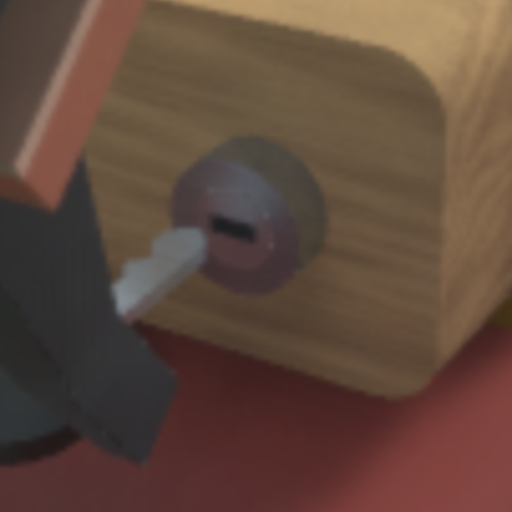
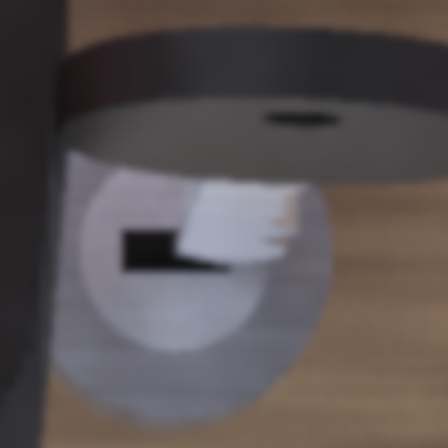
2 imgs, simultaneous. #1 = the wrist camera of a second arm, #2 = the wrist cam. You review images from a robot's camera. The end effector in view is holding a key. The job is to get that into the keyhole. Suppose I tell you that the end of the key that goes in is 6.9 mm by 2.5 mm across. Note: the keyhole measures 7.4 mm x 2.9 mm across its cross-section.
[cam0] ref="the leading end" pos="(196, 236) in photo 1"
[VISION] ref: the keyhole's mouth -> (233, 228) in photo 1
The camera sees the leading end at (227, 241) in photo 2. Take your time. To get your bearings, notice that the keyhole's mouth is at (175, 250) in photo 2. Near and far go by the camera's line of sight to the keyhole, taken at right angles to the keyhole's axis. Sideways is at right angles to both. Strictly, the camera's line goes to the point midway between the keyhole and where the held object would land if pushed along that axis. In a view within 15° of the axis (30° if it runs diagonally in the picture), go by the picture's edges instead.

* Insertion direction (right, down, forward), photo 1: [0.55, -0.44, 0.72]
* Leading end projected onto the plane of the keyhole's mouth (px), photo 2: (223, 252)
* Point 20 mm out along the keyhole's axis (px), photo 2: (193, 201)
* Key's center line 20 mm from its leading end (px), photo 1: (115, 302)
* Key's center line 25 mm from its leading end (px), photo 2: (258, 176)
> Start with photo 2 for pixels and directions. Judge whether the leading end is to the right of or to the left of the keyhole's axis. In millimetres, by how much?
3 mm right
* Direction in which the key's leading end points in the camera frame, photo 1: [0.55, -0.44, 0.72]
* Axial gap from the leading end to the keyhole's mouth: 5 mm
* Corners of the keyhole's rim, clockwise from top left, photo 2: (120, 227), (229, 227), (230, 272), (120, 272)
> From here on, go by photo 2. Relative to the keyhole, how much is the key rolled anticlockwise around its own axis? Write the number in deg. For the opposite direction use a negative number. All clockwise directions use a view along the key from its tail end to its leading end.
-3
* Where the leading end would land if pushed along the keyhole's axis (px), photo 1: (213, 222)
